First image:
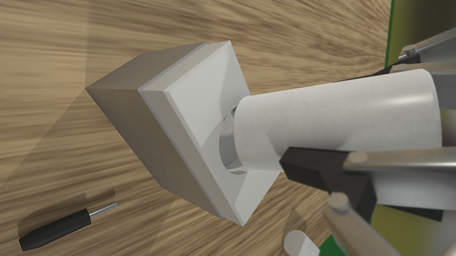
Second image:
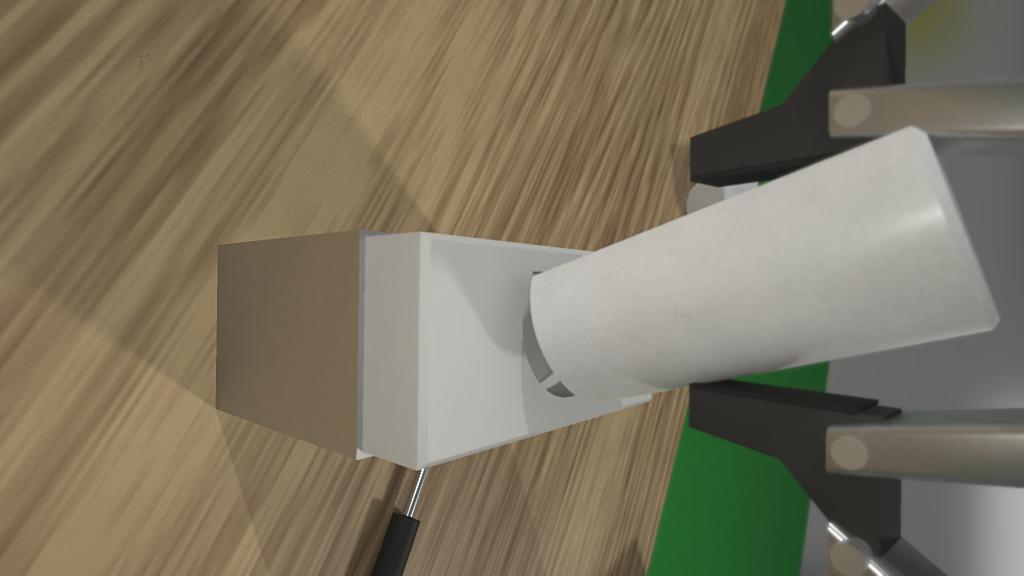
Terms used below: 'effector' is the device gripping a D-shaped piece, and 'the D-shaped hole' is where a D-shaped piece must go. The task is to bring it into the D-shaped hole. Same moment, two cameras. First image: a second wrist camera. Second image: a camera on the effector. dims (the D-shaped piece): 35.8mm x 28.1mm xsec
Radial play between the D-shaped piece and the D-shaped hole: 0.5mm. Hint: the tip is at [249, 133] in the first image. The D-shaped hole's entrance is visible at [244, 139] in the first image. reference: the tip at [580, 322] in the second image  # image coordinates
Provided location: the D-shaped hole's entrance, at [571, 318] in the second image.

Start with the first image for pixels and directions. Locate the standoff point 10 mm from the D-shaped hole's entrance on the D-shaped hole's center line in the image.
[260, 142]

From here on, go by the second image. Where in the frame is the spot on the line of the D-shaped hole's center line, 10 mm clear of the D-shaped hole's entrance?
[609, 320]

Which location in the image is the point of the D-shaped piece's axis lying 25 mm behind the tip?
[684, 290]

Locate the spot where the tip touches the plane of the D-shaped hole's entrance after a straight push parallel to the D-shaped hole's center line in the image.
[559, 321]

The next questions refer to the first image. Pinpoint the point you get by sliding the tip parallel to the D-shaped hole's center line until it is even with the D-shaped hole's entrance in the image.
[241, 132]

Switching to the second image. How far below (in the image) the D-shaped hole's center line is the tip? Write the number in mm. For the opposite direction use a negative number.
+0.8

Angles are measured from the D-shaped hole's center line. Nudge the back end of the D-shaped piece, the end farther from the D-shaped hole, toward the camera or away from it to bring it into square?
Away from it

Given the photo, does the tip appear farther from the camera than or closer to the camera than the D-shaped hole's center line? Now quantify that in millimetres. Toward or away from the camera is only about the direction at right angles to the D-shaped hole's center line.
5.0 mm closer

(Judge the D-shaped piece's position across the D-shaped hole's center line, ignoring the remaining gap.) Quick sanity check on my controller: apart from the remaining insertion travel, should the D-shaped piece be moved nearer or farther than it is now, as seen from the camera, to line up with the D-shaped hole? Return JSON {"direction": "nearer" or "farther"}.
{"direction": "farther"}

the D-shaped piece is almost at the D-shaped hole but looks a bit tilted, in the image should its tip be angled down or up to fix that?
its tip should be angled up.

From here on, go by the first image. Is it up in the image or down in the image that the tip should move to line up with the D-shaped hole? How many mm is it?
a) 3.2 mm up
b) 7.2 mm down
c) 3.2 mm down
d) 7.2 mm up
c
